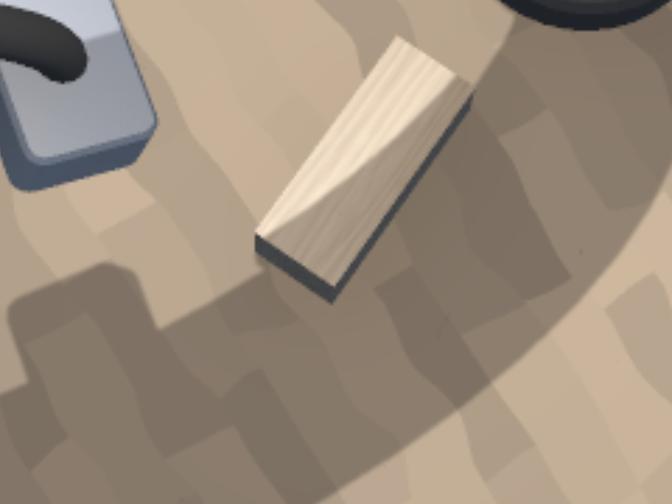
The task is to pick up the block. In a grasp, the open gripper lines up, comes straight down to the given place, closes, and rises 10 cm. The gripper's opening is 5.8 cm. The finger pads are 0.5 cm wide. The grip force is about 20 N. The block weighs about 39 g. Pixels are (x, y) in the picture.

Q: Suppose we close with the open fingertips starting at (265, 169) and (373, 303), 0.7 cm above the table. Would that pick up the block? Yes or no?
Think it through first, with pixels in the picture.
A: Way in: clear.
The fingers overlap it by 1.8 cm from their tips.
Width at the pads: 3.3 cm
Once gripped, the pads press on it about 15° from head-on.
Weight: about 39 g
Center of mass: (364, 169), 2.6 cm horizontally from the middle of where it's gripped
The pads can hold that.
Answer: Yes
